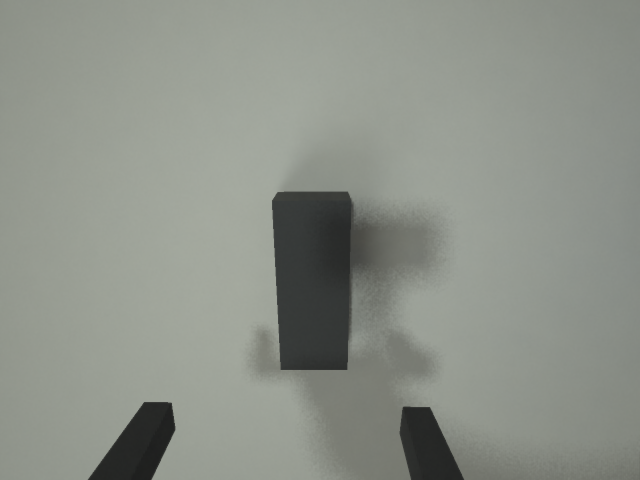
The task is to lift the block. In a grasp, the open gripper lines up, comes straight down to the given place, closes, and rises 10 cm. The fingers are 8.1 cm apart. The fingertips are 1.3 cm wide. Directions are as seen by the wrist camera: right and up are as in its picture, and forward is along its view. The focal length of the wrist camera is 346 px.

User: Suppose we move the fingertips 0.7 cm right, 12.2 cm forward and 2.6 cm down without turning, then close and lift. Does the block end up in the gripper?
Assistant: No

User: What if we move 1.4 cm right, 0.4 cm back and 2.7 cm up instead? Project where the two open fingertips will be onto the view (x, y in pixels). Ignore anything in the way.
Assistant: [211, 343] and [445, 348]

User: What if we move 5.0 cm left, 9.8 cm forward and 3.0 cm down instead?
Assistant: [160, 385] and [286, 387]

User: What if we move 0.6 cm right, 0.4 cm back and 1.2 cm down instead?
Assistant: [186, 458] and [421, 462]

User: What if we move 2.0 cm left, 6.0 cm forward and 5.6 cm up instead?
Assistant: [183, 253] and [336, 256]
